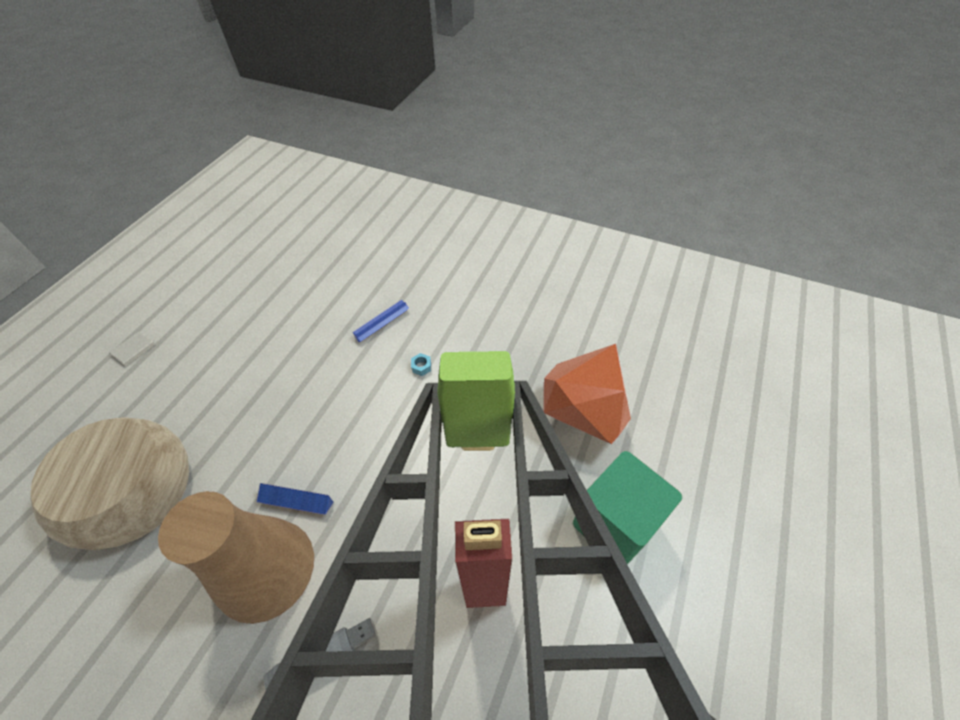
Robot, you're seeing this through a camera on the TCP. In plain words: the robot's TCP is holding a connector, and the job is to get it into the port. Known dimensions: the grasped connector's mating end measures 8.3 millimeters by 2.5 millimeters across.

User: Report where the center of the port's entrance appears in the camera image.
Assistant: (482, 531)
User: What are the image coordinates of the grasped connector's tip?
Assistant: (478, 446)
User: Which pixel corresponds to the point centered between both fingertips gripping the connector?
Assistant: (476, 387)
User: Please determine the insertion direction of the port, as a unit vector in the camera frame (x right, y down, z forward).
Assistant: [0.01, 0.58, 0.82]
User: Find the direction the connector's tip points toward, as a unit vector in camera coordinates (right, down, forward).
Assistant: [0.00, 0.55, 0.84]
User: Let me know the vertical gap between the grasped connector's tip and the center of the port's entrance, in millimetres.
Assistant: 58.9 mm
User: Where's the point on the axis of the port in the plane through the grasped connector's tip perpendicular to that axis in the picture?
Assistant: (478, 456)
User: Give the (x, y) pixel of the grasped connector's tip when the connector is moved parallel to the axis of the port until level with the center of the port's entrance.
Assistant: (482, 523)
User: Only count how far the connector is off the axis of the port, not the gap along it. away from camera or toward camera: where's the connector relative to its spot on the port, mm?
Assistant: away from camera, 2.6 mm
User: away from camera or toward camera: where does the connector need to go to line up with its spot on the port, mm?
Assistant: toward camera, 2.6 mm
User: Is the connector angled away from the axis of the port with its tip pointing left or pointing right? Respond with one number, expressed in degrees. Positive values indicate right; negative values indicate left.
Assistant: 0
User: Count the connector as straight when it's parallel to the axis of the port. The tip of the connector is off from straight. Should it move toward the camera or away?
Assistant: toward
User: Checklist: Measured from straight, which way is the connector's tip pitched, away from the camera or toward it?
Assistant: The tip is pitched 2° away from the camera.
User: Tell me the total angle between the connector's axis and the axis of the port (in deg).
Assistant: 2°
